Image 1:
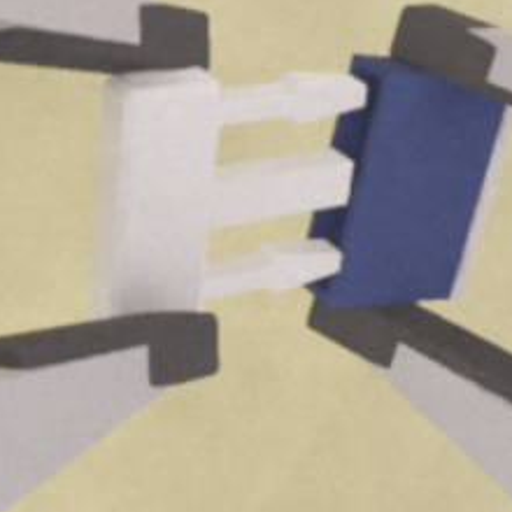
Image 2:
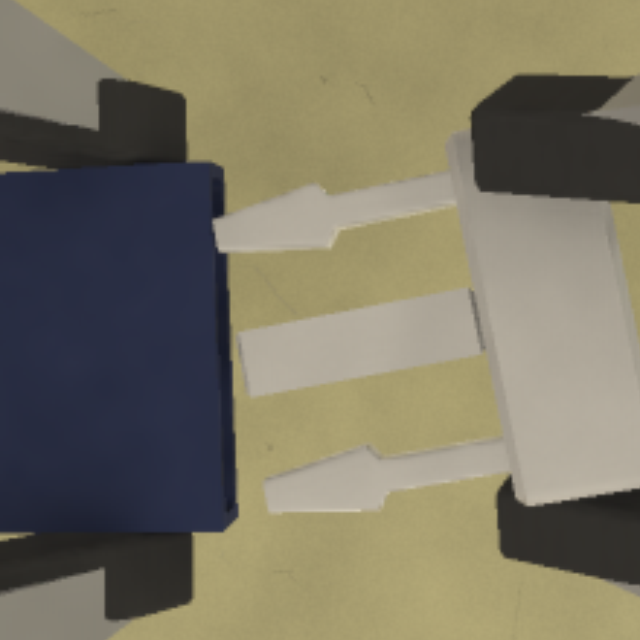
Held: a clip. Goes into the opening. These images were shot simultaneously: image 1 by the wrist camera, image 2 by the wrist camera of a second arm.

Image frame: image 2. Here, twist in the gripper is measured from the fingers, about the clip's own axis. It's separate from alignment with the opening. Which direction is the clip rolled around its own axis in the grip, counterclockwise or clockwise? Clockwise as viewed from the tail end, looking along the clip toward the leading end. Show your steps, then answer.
Across its leading end, its midline runs from (216, 221) to (272, 510)
Square in the fingers, that would run from (207, 231) to (278, 489)
So it's rolled about 25° clockwise
=> clockwise
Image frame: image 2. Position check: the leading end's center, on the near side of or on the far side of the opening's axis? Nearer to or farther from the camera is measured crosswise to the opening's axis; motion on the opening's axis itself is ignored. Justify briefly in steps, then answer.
Image 2: leading end at (244, 364), opening at (223, 344)
Image 1: leading end at (341, 175), opening at (340, 181)
Let g be the gap along the axis, d the offset away from image 2's camera, and s the offset downward in image 2
s ≈ 2.3 mm
In image 2 it looks 2.1 mm out along the axis: 0.99 g + 0.17 d = 2.1
In image 1 it looks -0.1 mm out along the axis: 0.78 g + 0.57 d - 0.26 s = -0.1
Solving: g = 2.6 mm, d = -2.7 mm
=> near side
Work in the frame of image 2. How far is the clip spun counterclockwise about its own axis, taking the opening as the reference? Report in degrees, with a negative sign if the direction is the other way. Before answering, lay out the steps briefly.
Across its leading end, its midline runs from (216, 221) to (272, 510)
Matched to the opening, that would run from (216, 220) to (273, 509)
So it's rolled about 2° clockwise
=> -2
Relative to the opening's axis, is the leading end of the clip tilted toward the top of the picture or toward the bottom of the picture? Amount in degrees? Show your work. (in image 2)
Leading end at (244, 364)
30 mm back along its center line: (528, 310)
If it were straight, that would be at (534, 356)
The difference has a component of 45.6 px toward the top of the picture
At about 9.78 px/mm, that's 45.6 / 9.78 = 4.7 mm
Its tail end leans asin(4.7 / 30) = 9° that way, so its leading end points toward the bottom of the picture
=> down, 9°
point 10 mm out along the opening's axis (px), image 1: (289, 181)
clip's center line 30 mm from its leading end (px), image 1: (168, 204)
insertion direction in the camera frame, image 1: [0.83, 0.03, 0.55]
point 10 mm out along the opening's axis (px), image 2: (316, 341)
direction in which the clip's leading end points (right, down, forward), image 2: [-0.96, 0.20, 0.19]
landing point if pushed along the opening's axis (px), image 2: (220, 365)
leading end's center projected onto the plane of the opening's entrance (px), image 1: (354, 175)
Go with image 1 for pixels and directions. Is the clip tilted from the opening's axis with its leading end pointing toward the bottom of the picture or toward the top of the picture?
up
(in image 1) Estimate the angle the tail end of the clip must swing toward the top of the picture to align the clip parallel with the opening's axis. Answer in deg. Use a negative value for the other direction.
8
